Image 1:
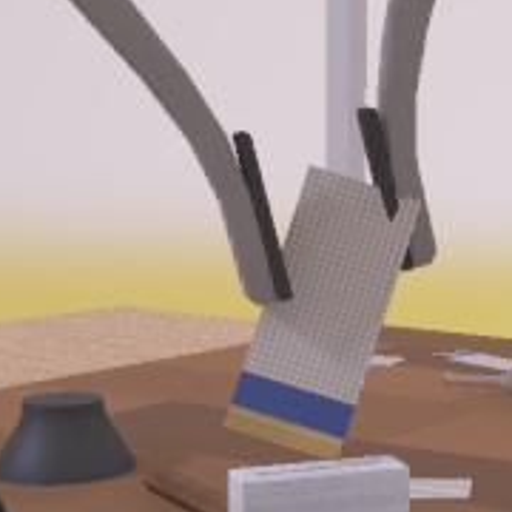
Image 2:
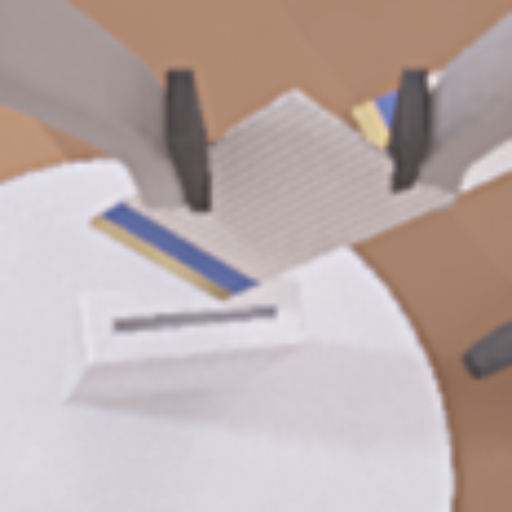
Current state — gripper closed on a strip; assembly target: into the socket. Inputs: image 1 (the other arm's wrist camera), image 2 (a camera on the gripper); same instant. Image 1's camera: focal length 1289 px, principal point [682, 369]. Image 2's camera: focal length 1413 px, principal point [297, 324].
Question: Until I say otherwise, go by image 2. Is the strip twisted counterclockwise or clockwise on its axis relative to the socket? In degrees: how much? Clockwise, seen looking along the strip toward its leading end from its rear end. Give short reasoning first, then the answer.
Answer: Across its leading end, its midline runs from [88, 222] to [221, 299]
Matched to the socket, that would run from [82, 262] to [225, 261]
So it's rolled about 30° clockwise
So: Clockwise, 30°
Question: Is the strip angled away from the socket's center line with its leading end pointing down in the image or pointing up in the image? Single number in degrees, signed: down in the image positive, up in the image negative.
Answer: +3
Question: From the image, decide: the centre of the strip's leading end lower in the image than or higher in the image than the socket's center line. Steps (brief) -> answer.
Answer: Leading end at [156, 262], socket at [196, 318]
Gap along the axis ≈ 2.9 mm
Pushed straight in, it lands at [153, 267]
Its miss has a component of 48.5 px up in the image
Scale that way ≈ 7.81 px/mm
Offset = 48.5 / 7.81 = 6.2 mm
So: Higher
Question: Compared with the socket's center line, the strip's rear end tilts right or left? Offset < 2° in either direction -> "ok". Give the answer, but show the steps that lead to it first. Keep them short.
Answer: Leading end at [156, 262]
30 mm back along its center line: [284, 194]
If it were straight, that would be at [198, 198]
The difference has a component of 88.7 px right
At about 9.4 px/mm, that's 88.7 / 9.4 = 9.4 mm
Its rear end leans asin(9.4 / 30) = 18° that way, so its leading end points left
So: Right
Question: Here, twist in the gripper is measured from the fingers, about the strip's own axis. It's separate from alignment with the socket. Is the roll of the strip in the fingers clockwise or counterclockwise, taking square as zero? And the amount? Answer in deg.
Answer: Clockwise, 21°
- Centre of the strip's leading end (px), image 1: [280, 443]
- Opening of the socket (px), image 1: [320, 467]
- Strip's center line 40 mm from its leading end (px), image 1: [354, 220]
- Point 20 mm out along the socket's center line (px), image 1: [320, 349]
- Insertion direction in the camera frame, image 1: [-0.04, 0.98, 0.17]
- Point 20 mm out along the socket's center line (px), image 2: [227, 285]
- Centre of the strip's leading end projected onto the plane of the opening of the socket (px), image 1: [280, 460]
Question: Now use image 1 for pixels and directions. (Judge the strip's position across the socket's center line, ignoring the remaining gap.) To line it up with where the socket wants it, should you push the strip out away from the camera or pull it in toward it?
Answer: Pull in
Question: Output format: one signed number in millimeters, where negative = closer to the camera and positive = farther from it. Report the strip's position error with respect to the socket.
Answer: 5.3
